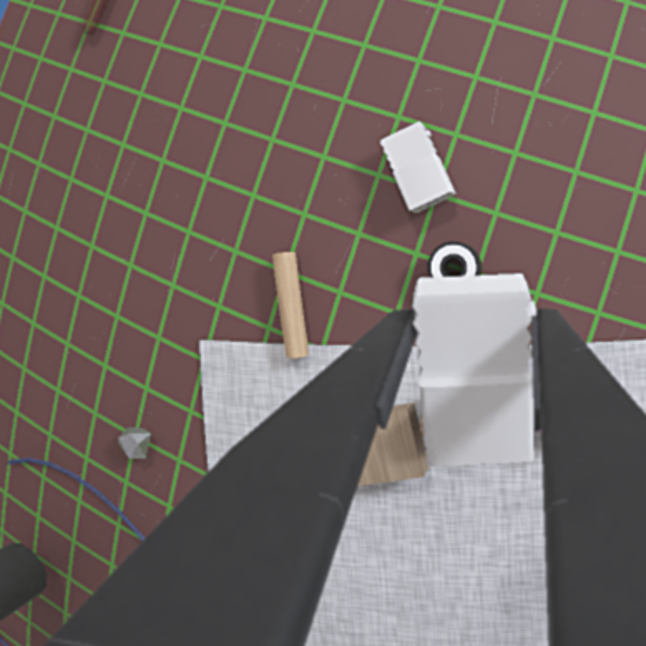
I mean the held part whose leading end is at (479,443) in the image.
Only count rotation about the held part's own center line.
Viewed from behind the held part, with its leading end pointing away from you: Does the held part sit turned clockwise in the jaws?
No
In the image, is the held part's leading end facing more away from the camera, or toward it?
Away
